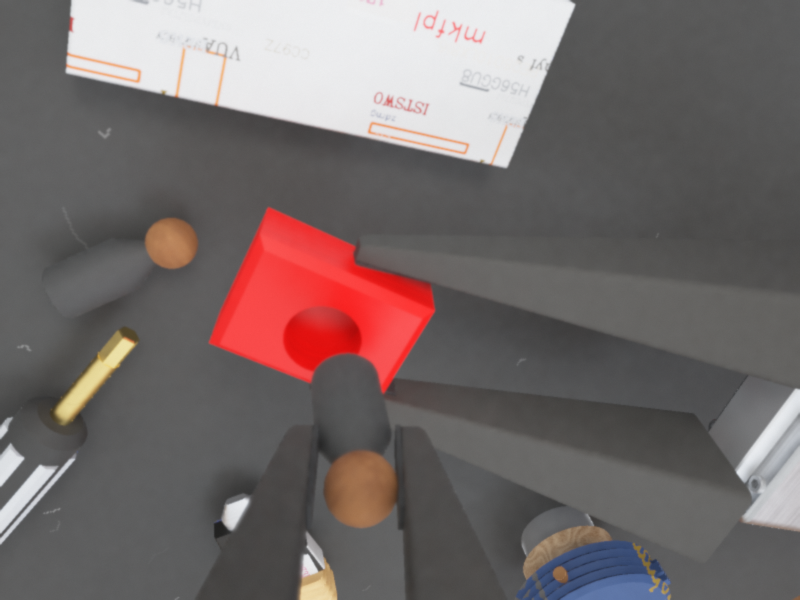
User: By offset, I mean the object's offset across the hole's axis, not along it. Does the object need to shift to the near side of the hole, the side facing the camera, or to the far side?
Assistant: near

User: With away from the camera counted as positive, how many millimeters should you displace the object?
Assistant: -3 mm

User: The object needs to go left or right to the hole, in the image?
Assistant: Left

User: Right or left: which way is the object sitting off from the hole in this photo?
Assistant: right

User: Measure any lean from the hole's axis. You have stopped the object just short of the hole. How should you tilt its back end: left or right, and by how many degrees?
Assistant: Left, 6.7°

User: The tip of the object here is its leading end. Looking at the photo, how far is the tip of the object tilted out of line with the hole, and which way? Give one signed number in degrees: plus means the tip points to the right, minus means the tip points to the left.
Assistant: -6.7°

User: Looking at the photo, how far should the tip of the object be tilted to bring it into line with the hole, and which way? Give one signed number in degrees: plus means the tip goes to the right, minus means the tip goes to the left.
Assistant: 6.7°
